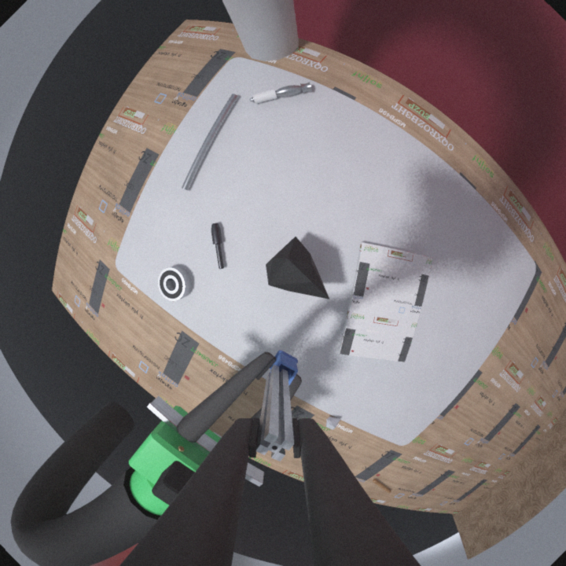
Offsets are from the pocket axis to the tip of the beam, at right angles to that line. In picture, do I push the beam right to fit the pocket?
Yes
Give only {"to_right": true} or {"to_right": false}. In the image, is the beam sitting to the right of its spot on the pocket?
{"to_right": false}
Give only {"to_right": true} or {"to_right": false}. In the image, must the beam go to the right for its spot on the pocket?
{"to_right": true}
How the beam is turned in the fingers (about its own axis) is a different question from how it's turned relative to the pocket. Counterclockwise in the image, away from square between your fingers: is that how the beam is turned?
No
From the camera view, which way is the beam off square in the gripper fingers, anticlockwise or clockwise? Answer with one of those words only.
clockwise
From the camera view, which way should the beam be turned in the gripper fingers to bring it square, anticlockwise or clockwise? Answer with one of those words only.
anticlockwise
